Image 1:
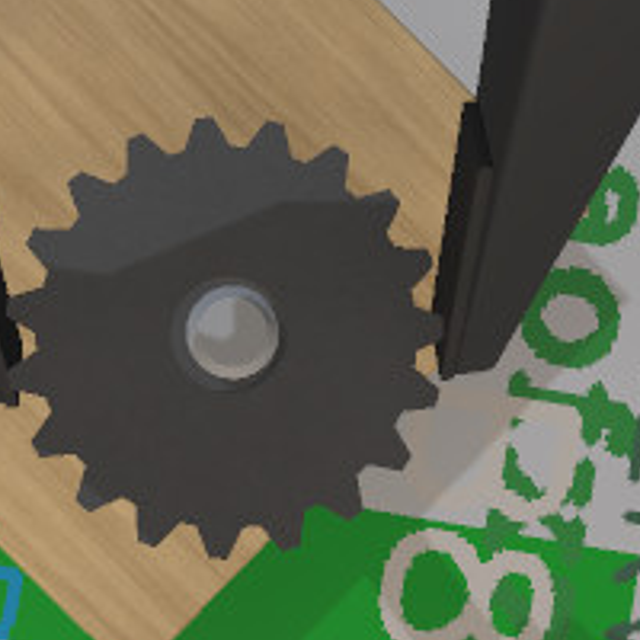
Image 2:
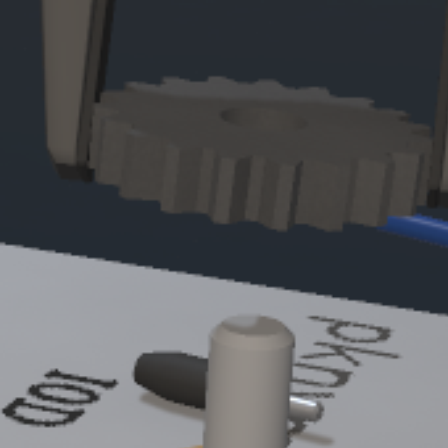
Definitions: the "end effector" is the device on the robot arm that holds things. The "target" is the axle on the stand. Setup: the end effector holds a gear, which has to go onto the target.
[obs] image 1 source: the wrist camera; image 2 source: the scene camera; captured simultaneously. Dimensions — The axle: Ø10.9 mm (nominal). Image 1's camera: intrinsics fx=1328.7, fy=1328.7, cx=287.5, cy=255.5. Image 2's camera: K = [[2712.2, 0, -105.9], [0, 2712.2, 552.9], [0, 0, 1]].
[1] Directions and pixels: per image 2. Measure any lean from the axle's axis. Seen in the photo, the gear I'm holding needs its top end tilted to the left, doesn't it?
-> Yes
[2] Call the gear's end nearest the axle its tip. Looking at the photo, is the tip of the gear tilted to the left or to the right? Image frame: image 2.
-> To the left.
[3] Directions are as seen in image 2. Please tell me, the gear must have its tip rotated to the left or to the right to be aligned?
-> To the right.
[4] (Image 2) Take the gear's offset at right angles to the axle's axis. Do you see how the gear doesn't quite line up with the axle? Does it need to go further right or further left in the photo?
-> It needs to go further right.
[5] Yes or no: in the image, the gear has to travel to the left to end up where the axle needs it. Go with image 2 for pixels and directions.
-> No
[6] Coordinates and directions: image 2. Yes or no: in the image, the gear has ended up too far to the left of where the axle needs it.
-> Yes
